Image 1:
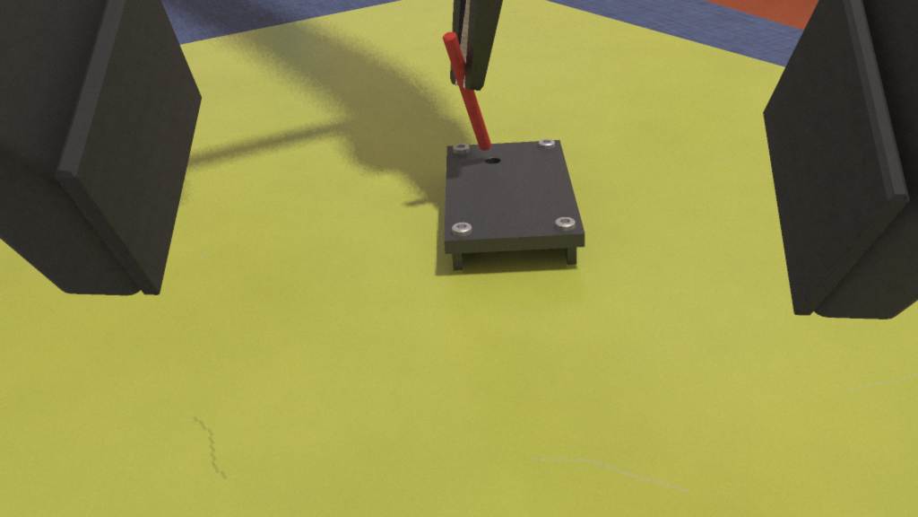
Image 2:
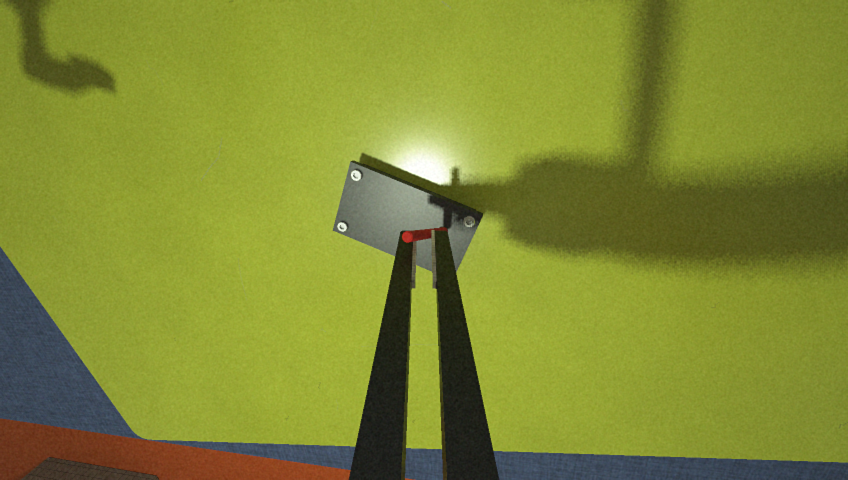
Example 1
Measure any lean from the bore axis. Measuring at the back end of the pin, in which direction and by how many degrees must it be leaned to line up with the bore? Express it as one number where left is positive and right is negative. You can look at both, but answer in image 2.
-16°

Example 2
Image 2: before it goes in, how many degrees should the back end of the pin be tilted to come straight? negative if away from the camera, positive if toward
-14°

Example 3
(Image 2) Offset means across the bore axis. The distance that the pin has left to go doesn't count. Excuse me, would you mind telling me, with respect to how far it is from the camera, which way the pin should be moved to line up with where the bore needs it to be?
Farther from the camera
